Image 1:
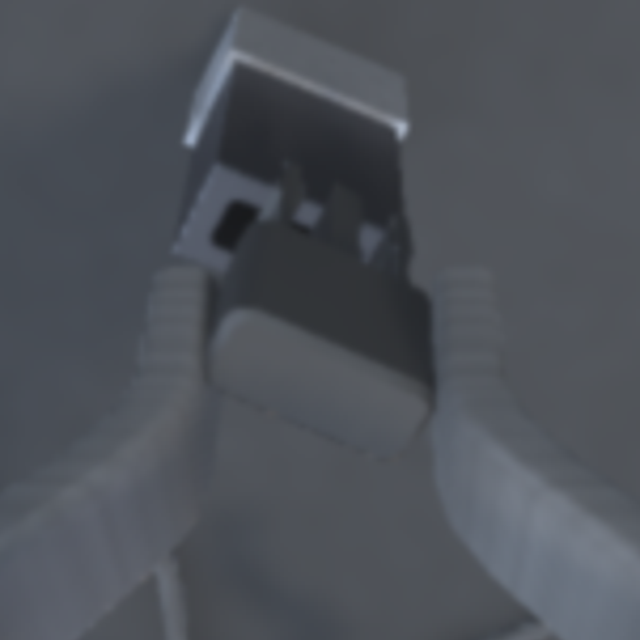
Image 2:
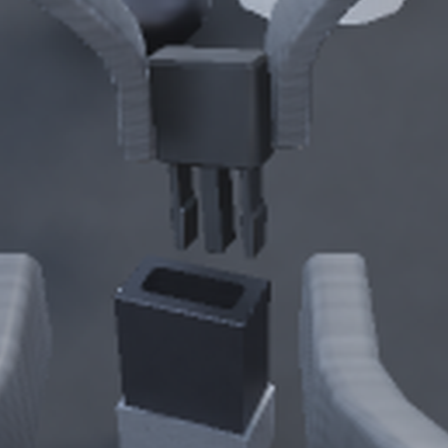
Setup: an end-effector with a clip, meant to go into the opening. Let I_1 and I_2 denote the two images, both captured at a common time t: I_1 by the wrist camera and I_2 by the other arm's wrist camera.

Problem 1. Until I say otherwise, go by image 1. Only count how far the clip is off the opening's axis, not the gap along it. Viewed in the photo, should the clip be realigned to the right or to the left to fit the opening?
Left
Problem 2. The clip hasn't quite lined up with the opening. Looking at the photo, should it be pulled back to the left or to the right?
It should be pulled back to the left.
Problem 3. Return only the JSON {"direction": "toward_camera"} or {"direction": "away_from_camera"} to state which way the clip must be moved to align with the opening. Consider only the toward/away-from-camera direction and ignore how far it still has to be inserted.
{"direction": "away_from_camera"}
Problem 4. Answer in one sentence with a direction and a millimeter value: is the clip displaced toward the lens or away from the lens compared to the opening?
It is displaced 9.0 mm toward the lens.
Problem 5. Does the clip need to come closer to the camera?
No.
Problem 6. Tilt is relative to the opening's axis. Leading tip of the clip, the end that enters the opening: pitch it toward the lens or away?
Toward the lens
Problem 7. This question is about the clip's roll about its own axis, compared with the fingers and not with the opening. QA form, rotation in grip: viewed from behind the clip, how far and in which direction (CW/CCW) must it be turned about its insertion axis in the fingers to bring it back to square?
28° CCW
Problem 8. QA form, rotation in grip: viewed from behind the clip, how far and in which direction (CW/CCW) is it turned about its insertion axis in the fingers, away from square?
28° CW
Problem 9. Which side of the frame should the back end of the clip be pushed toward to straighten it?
Right
